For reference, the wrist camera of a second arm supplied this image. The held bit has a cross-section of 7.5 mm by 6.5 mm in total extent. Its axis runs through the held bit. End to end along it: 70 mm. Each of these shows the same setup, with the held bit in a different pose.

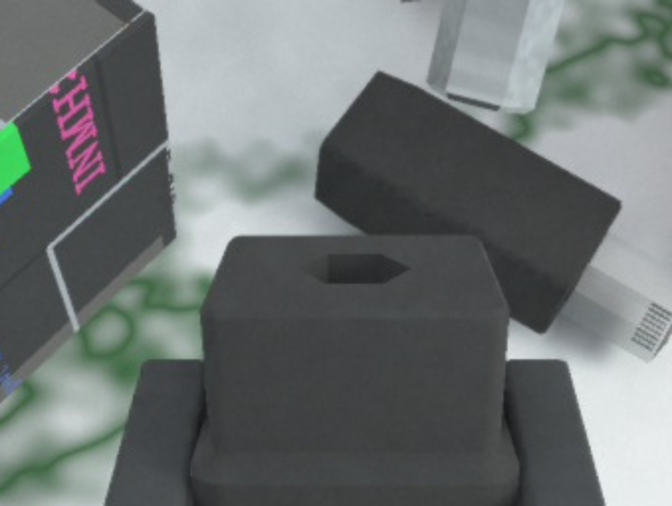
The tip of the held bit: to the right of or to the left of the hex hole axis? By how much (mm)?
Right, 8.2 mm
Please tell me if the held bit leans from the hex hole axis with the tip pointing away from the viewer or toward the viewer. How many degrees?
Toward, 1 degree
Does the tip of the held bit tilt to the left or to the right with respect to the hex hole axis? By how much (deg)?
Left, 12 degrees
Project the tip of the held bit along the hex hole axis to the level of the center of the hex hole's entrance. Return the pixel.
(468, 268)
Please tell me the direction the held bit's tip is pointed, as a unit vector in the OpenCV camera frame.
[-0.21, 0.86, 0.46]
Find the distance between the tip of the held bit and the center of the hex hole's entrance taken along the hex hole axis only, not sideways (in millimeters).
11.4 mm

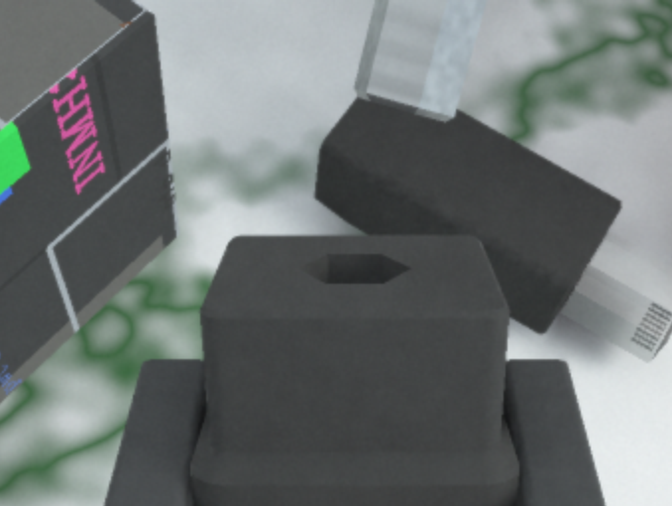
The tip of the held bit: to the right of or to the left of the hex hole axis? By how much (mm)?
Right, 3.2 mm
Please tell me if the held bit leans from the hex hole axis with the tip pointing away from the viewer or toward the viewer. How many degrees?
Toward, 7 degrees
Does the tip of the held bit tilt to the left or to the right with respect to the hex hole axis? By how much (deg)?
Left, 15 degrees
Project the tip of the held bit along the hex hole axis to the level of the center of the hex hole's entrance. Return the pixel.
(398, 257)
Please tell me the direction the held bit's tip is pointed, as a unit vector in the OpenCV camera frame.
[-0.25, 0.90, 0.36]
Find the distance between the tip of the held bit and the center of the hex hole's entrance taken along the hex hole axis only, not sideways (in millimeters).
10.5 mm

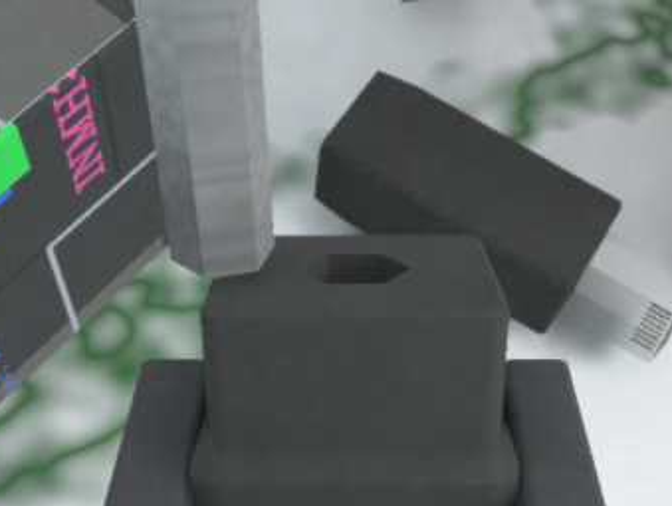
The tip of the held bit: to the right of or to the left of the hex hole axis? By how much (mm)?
Left, 9.4 mm
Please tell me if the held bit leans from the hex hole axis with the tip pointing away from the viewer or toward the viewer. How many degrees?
Away, 13 degrees
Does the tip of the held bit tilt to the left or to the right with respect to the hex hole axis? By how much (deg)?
Right, 1 degree
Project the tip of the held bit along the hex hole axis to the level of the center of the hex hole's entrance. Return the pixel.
(224, 269)
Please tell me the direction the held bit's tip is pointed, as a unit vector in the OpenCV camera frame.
[0.01, 0.75, 0.66]
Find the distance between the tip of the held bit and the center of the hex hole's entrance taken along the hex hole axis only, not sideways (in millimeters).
0.9 mm

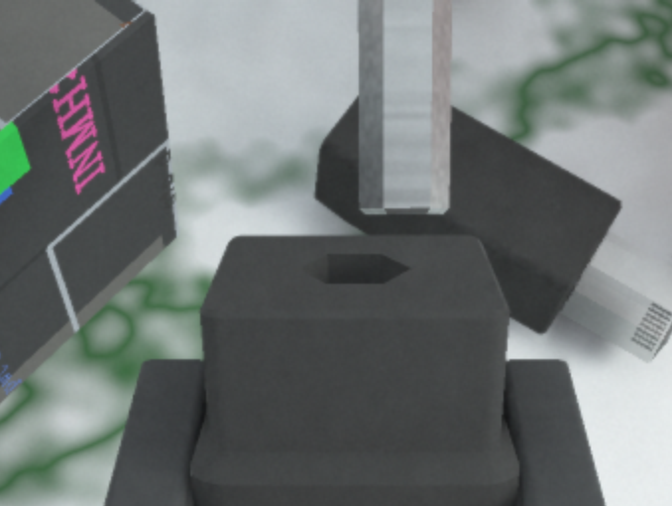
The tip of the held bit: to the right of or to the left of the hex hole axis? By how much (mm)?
Right, 3.8 mm
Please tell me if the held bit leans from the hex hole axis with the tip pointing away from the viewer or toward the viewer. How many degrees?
Toward, 14 degrees
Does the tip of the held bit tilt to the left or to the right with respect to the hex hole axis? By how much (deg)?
Right, 1 degree
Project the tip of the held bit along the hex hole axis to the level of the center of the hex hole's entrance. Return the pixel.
(404, 224)
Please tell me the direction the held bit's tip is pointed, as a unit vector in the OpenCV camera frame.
[0.01, 0.97, 0.25]
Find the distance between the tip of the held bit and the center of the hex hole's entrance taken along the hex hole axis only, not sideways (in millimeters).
0.8 mm
